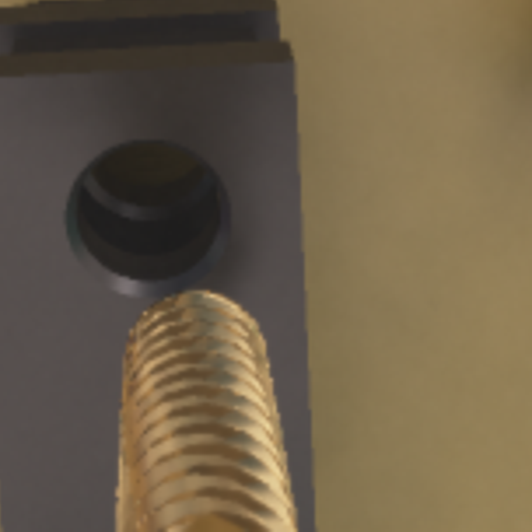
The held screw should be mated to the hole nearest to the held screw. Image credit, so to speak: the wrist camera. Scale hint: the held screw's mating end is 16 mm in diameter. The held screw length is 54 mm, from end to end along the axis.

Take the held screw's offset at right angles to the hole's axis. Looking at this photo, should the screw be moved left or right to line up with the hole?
It should be moved left.
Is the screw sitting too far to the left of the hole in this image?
No
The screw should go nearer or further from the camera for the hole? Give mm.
Nearer, 11 mm.
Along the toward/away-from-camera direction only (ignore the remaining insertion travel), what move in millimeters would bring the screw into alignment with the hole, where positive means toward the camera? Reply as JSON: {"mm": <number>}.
{"mm": 11}
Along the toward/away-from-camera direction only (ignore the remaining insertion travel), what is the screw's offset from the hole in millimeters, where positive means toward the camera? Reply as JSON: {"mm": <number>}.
{"mm": -11}
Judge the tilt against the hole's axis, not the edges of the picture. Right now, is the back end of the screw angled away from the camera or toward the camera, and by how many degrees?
Toward the camera, 5 degrees
